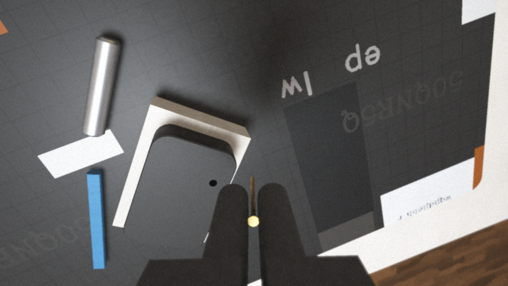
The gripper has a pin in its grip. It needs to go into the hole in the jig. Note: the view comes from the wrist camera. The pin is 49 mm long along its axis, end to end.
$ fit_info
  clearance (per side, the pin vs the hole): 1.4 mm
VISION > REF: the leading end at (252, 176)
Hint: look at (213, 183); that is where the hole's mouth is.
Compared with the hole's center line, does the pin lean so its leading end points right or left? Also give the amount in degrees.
9° right
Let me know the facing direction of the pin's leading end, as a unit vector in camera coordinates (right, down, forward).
[-0.01, -0.26, 0.97]
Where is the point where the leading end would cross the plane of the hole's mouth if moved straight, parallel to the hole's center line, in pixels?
(247, 163)
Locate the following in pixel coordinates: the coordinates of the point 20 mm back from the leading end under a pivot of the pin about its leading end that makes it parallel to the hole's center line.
(260, 195)
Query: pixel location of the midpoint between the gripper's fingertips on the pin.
(252, 203)
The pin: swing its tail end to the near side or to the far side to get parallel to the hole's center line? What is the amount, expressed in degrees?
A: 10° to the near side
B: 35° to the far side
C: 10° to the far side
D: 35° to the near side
C
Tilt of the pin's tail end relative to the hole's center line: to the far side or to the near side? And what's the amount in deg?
10° to the near side
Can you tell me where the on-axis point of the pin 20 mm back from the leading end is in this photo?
(252, 191)
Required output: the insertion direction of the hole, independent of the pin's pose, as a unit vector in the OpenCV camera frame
[-0.21, -0.39, 0.90]
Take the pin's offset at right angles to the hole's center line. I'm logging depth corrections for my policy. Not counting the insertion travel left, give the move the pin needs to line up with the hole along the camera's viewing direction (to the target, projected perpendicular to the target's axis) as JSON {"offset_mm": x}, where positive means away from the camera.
{"offset_mm": 7.2}
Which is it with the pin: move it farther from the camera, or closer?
Move it farther from the camera, 7.2 mm.
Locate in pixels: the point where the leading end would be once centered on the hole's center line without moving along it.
(215, 197)
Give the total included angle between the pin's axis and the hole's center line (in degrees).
14
